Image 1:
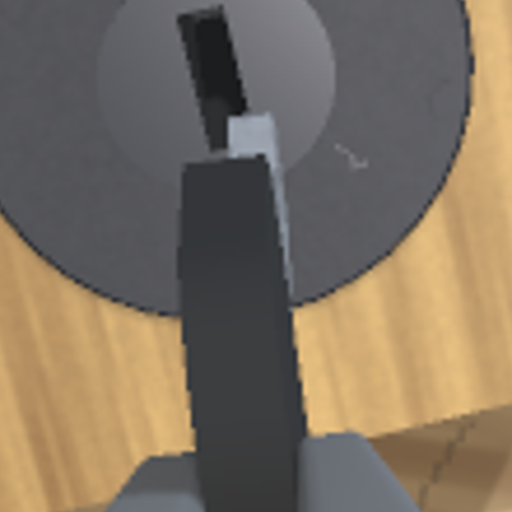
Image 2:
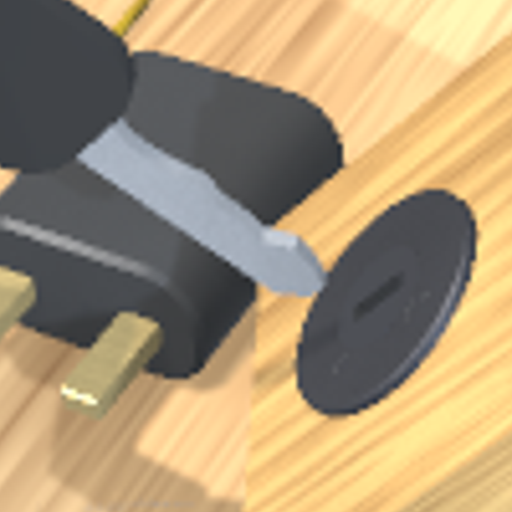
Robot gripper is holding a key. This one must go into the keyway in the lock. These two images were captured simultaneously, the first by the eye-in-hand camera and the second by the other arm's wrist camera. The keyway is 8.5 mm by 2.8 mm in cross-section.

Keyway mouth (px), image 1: (216, 79)
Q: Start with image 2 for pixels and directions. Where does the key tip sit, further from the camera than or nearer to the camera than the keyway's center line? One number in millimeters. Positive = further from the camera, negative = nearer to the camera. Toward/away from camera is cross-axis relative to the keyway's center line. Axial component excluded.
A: 0.0
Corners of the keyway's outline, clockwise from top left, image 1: (175, 15), (222, 4), (256, 141), (210, 152)
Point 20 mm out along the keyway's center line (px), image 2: (250, 212)
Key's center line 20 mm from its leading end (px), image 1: (259, 265)
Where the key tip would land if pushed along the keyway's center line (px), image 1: (249, 107)
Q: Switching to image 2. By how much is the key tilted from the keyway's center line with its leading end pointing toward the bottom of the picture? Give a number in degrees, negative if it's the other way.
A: 1
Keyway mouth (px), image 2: (377, 297)
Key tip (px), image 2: (318, 284)
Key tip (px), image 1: (256, 142)
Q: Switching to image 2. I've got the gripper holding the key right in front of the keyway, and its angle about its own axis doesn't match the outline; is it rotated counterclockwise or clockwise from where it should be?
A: It's rotated 6° clockwise from where it should be.
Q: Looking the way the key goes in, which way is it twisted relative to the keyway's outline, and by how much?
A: Clockwise, 6°
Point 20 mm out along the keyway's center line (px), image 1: (231, 177)
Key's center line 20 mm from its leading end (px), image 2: (187, 193)
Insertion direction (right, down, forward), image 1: [-0.09, -0.36, 0.93]
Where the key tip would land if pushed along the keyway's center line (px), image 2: (365, 315)
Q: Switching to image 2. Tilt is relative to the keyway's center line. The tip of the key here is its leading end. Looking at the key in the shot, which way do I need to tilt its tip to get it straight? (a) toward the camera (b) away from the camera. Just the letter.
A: b
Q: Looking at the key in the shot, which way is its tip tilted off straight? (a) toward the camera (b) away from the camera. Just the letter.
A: a
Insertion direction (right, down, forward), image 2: [0.72, 0.48, 0.51]
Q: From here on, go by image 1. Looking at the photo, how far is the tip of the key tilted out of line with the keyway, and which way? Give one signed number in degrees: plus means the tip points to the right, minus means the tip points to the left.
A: 3°
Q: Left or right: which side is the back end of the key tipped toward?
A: Left
